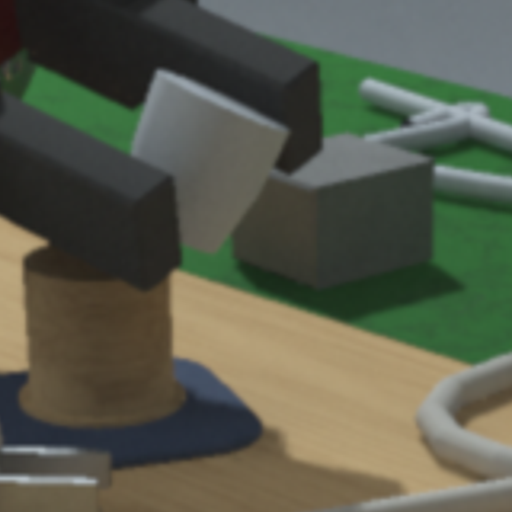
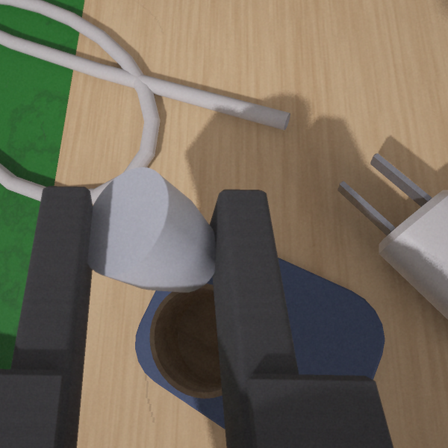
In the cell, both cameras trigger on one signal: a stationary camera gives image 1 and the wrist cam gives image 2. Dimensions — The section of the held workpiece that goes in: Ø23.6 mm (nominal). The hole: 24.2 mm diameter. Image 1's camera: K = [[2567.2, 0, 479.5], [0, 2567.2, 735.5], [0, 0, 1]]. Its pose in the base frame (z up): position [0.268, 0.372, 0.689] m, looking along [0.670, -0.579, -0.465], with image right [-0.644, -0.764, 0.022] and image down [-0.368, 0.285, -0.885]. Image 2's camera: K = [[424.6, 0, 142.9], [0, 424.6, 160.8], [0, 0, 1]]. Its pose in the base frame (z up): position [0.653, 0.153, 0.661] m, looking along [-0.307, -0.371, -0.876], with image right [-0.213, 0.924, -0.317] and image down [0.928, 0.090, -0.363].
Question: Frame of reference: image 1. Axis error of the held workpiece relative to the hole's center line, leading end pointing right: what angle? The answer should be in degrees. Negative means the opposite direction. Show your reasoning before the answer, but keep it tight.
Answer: Leading end at (169, 232)
20 mm back along its center line: (213, 126)
If it were straight, that would be at (165, 119)
The difference has a component of 48.2 px right
At about 5.78 px/mm, that's 48.2 / 5.78 = 8.3 mm
Its tail end leans asin(8.3 / 20) = 25° that way, so its leading end points left
Final answer: -25
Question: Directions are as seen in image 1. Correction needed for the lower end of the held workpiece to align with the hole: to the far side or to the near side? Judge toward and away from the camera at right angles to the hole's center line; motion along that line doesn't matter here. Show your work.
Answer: Leading end at (169, 232), hole at (96, 259)
Gap along the axis ≈ 8.8 mm
Pushed straight in, it lands at (171, 280)
Its miss has a component of 22.4 px to the near side
Scale that way ≈ 1.69 px/mm
Offset = 22.4 / 1.69 = 13.3 mm
Final answer: Far side
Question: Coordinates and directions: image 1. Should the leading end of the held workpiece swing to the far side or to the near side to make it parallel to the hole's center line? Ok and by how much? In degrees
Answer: 9° to the far side
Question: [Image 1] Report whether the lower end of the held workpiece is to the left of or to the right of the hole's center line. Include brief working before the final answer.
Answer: Leading end at (169, 232), hole at (96, 259)
Gap along the axis ≈ 8.8 mm
Pushed straight in, it lands at (171, 280)
Its miss has a component of 74.2 px right
Scale that way ≈ 5.6 px/mm
Offset = 74.2 / 5.6 = 13.3 mm
Final answer: Right
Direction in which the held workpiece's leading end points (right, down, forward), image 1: [-0.42, 0.88, 0.25]
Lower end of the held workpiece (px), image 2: (190, 256)
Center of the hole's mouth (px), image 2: (200, 337)
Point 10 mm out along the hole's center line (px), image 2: (191, 338)
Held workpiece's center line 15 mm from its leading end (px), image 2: (151, 235)
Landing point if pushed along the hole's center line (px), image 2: (197, 262)
